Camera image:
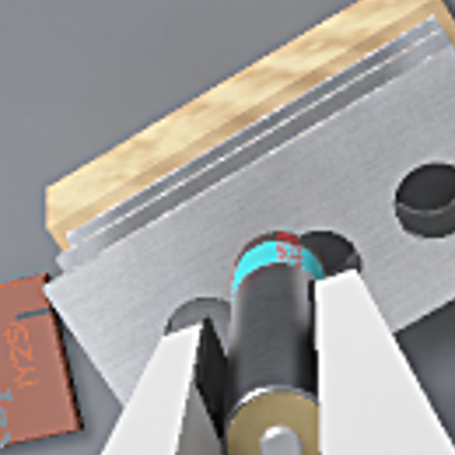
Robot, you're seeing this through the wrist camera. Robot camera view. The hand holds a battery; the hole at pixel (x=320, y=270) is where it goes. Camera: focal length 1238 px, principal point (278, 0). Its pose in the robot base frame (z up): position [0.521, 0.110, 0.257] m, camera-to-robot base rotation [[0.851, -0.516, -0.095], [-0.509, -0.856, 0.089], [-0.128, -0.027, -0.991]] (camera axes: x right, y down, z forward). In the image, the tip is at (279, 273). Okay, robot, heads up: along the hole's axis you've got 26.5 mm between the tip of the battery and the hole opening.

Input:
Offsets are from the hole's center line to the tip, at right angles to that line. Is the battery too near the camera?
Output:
Yes

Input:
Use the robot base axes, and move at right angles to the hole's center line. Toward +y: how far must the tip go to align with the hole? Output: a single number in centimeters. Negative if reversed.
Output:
-1.3

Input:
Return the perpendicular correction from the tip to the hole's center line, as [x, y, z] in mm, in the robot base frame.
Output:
[0.9, -12.8, -3.3]
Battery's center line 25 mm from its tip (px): (279, 346)
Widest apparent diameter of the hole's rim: 84 px
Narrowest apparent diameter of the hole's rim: 78 px
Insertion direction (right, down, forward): [0.00, -0.19, 0.98]
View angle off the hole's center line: 23 deg
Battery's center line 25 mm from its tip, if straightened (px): (279, 346)
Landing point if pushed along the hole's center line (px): (278, 213)
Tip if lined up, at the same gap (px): (327, 336)
